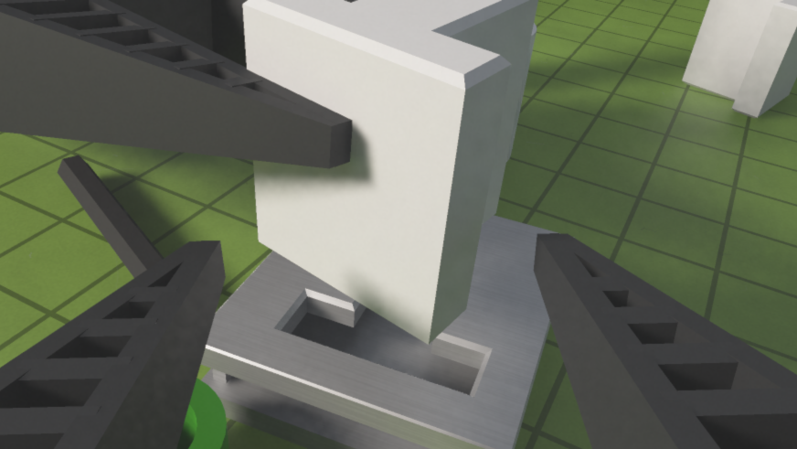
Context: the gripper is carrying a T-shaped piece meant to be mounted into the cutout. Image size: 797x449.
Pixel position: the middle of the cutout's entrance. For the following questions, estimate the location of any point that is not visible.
(407, 297)
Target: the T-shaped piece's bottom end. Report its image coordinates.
(404, 243)
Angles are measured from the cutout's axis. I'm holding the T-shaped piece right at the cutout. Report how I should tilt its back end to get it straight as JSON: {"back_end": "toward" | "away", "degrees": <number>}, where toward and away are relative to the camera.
{"back_end": "away", "degrees": 2}
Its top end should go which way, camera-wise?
Away from the camera.
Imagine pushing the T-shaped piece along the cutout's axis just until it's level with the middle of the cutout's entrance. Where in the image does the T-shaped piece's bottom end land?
(396, 315)
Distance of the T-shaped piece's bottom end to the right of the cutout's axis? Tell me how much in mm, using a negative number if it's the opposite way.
-2
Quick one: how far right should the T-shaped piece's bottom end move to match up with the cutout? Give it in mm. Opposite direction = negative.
2
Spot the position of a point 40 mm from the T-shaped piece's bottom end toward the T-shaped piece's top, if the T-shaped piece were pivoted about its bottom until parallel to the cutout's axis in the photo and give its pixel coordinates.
(428, 32)
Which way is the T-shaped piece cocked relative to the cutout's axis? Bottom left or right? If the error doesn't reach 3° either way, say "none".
none
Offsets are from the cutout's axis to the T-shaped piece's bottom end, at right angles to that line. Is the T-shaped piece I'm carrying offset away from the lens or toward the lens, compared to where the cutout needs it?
It's offset toward the lens.
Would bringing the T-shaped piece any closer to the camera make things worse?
Yes
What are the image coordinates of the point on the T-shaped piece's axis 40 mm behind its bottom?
(426, 34)
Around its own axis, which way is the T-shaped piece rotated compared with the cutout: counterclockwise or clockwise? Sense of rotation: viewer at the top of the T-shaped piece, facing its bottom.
Clockwise
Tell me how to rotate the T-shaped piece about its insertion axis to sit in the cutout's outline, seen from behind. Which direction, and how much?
Counterclockwise, 17 degrees
